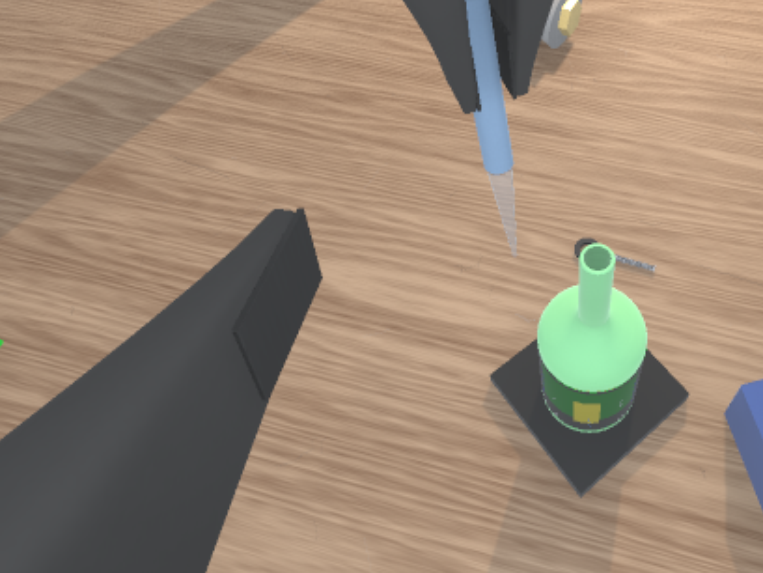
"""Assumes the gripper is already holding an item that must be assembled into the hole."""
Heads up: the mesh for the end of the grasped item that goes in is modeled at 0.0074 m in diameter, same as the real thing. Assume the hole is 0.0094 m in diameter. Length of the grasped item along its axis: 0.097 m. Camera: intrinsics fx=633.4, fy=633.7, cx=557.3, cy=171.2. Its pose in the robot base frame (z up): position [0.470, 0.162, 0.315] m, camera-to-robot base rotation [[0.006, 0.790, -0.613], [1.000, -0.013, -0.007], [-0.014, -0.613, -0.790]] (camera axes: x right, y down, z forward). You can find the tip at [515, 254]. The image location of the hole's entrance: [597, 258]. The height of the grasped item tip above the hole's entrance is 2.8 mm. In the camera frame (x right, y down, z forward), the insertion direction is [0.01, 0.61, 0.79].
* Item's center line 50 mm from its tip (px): [495, 142]
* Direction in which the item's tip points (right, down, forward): [0.06, 0.71, 0.70]
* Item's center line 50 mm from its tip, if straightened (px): [502, 160]
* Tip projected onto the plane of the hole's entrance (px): [515, 259]
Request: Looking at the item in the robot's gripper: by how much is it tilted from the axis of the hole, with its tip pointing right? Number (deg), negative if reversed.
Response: 3
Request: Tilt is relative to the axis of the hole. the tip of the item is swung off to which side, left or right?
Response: right
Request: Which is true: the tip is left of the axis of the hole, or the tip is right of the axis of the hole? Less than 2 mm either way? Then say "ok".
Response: Left
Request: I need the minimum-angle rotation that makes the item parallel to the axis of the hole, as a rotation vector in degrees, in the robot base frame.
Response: [-3, 8, 0]
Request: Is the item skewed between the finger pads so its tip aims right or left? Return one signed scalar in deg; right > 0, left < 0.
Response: -1
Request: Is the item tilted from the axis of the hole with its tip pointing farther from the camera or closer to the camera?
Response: Closer
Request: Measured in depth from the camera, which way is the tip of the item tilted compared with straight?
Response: Toward the camera
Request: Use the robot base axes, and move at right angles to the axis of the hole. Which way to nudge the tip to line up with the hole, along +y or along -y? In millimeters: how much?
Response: +y, 27 mm
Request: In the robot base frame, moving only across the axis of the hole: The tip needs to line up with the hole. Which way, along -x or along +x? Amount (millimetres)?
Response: 0 mm
